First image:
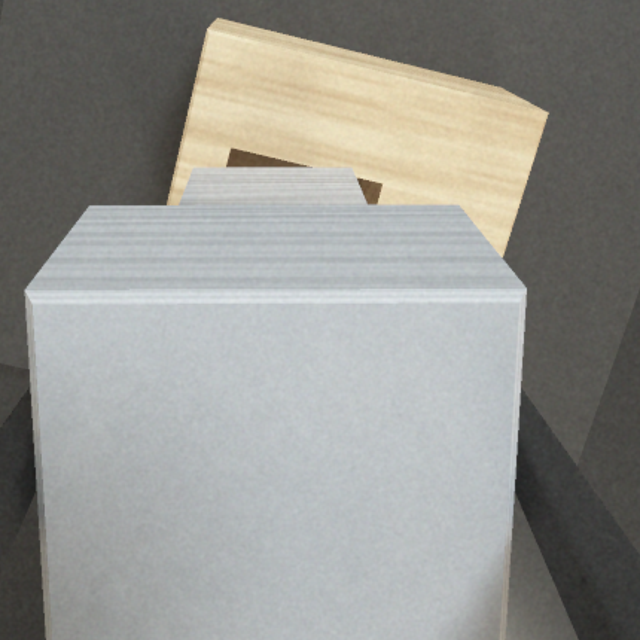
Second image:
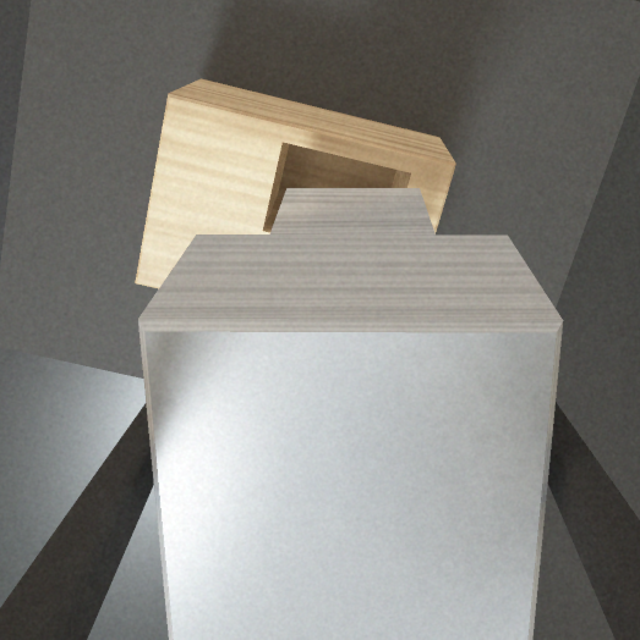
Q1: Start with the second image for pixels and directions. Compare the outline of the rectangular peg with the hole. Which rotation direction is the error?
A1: Counterclockwise
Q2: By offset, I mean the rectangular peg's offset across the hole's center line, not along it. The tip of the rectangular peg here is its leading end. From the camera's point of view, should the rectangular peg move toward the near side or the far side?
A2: Toward the near side.
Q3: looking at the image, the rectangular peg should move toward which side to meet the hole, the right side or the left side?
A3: the left side
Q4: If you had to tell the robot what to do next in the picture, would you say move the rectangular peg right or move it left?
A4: I'd say move it left.
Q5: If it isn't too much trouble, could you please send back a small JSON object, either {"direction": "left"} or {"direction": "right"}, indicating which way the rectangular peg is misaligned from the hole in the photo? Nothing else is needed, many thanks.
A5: {"direction": "right"}
